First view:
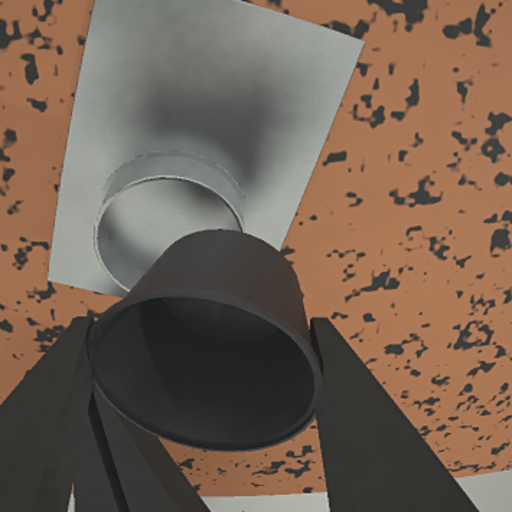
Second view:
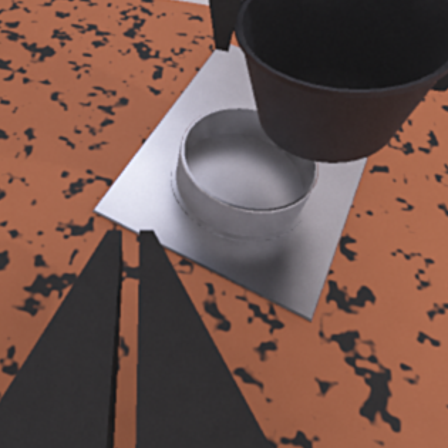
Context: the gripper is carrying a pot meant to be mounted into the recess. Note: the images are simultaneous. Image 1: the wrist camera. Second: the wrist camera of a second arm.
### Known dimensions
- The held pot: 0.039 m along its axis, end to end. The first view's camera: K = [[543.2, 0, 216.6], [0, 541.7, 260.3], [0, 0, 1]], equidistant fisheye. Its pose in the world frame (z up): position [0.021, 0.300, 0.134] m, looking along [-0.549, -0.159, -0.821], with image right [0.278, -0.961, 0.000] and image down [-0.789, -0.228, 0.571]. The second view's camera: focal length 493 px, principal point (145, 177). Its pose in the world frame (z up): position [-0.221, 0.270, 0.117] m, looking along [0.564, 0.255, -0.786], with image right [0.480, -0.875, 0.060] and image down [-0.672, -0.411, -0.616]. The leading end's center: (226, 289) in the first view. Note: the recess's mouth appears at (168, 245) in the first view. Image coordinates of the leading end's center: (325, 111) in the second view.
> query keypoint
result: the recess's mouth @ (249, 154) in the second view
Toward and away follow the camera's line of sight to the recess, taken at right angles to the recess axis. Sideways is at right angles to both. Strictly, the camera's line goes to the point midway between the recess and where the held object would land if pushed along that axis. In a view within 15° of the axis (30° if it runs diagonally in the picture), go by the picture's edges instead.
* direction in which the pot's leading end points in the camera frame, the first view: [0.18, -0.60, 0.78]
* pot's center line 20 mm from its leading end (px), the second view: (335, 67)
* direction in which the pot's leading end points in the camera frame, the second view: [0.13, 0.60, 0.79]
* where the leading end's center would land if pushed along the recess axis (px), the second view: (301, 162)
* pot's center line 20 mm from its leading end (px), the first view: (214, 334)
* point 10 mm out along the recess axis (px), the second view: (255, 137)
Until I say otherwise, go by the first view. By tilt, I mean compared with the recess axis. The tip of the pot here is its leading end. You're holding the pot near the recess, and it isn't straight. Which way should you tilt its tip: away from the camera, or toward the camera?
away
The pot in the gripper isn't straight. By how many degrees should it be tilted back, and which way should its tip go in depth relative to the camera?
4°, tip away from the camera
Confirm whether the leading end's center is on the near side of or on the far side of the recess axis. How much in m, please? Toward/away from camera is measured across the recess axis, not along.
0.0026 m to the near side
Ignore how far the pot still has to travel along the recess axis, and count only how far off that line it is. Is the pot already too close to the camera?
Yes
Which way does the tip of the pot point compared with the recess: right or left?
Right
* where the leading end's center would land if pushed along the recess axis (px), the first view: (225, 242)
